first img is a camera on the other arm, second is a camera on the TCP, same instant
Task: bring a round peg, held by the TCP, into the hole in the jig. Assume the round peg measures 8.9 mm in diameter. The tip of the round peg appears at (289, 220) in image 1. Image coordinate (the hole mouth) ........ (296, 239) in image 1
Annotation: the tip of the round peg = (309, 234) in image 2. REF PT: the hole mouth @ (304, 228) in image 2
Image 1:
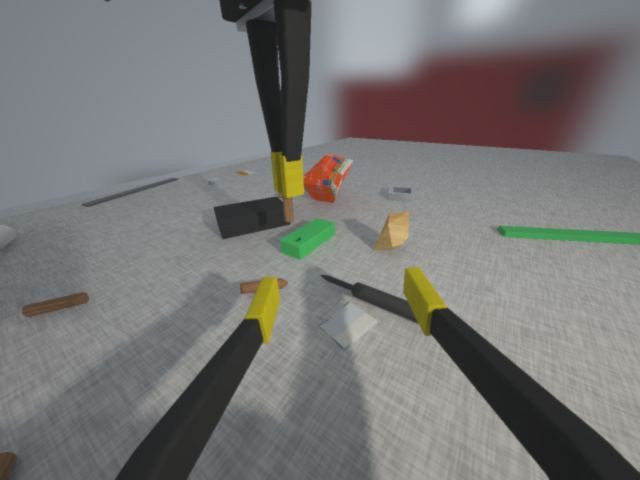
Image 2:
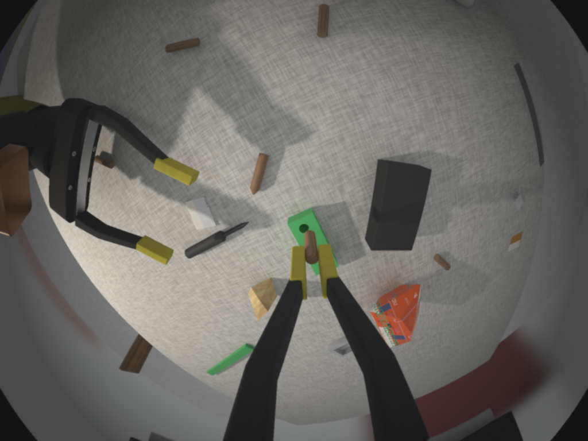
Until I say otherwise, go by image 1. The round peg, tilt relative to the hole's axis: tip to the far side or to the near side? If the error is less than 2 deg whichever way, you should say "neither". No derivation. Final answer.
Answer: neither
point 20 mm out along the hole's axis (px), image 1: (295, 220)
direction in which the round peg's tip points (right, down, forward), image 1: [0.01, 0.87, 0.50]
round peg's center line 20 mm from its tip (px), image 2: (311, 247)
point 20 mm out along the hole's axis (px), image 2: (304, 239)
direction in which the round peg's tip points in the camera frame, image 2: [0.02, -0.41, 0.91]
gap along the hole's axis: 20 mm
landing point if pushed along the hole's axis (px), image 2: (308, 224)
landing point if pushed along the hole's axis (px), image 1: (290, 238)
